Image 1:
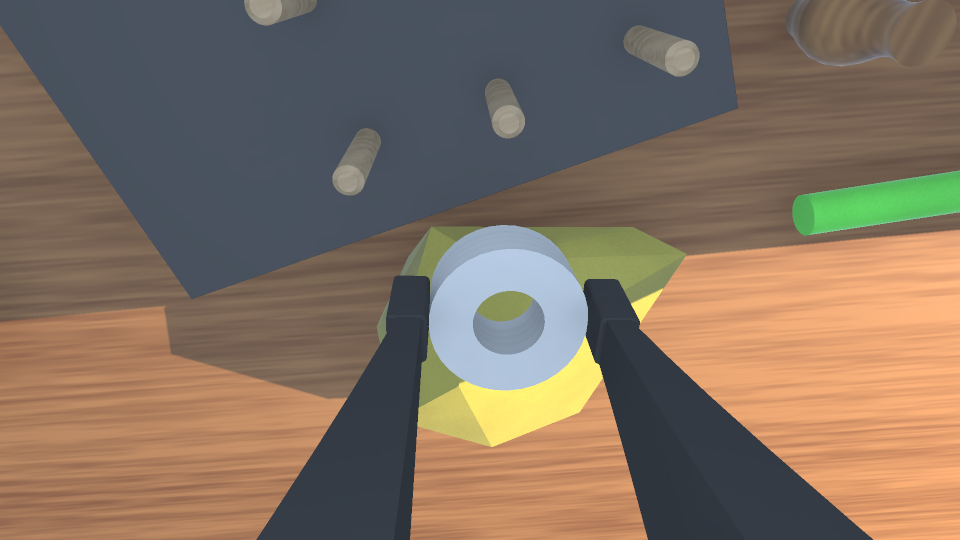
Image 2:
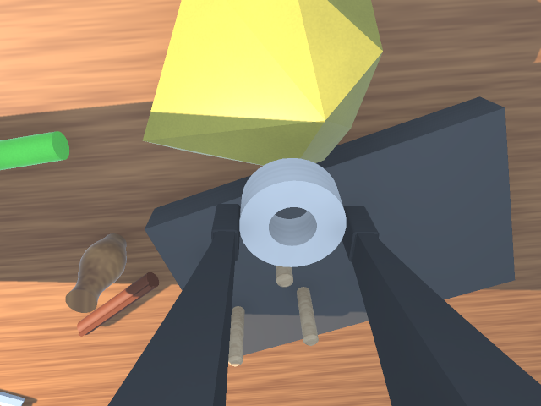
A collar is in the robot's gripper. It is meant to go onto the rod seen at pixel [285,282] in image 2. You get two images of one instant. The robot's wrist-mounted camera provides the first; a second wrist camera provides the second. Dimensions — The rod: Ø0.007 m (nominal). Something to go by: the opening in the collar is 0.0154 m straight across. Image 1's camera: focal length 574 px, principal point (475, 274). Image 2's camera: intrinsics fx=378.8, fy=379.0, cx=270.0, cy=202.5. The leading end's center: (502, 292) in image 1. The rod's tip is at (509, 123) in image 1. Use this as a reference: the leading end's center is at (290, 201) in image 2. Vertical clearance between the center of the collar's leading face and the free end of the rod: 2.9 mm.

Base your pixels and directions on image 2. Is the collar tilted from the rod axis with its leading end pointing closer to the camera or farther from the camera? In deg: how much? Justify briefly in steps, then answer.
Leading end at (290, 201)
10 mm back along its center line: (291, 217)
If it were straight, that would be at (292, 215)
The difference has a component of 2.1 px farther from the camera
At about 2.61 px/mm, that's 2.1 / 2.61 = 0.8 mm
Its tail end leans asin(0.8 / 10) = 5° that way, so its leading end points closer to the camera
Final answer: 5 degrees closer

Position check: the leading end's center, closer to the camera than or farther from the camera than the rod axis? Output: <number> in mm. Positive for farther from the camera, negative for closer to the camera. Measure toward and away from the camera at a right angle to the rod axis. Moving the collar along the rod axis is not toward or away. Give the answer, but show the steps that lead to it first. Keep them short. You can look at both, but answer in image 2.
Image 2: leading end at (290, 201), rod at (285, 282)
Image 1: leading end at (502, 292), rod at (509, 123)
Let g be the gap along the axis, d the offset away from image 2's camera, and s the offset to the right in image 2
s ≈ 5.7 mm
In image 2 it looks -27.8 mm out along the axis: 0.65 g + 0.76 d - 0.02 s = -27.8
In image 1 it looks 35.9 mm out along the axis: 0.25 g - 0.94 d - 0.23 s = 35.9
Solving: g = 2.8 mm, d = -38.8 mm
Final answer: -38.8
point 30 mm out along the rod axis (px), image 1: (524, 168)
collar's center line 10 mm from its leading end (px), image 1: (506, 312)
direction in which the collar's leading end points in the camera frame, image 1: [-0.05, -0.40, 0.92]
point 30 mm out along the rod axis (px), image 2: (291, 341)
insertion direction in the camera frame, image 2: [-0.03, -0.47, 0.88]
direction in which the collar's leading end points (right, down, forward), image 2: [-0.01, -0.55, 0.84]
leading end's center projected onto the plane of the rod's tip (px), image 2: (289, 197)
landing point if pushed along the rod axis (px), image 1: (501, 286)
